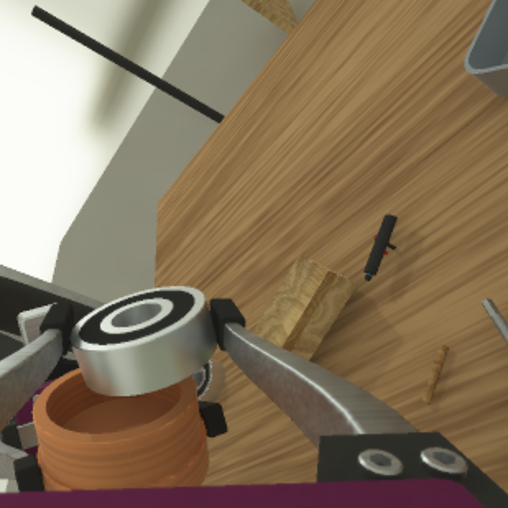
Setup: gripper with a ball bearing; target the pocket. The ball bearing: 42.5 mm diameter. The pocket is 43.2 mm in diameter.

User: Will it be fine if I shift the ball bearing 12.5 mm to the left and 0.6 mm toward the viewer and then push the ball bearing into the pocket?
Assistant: No. Tilt the ball bearing's rear end 10 degrees to the right, pivoting on its leading end. Then make that move, and guide it straight in.
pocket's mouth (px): x=114, y=393
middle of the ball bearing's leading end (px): x=149, y=356
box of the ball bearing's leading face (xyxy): [85, 324, 217, 396]
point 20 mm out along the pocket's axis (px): x=104, y=334
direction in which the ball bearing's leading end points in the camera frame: [0.29, 0.91, 0.30]
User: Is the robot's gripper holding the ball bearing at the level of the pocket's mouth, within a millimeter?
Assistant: no
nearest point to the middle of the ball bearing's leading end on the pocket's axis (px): x=109, y=363
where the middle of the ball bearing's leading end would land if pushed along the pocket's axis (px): x=153, y=386
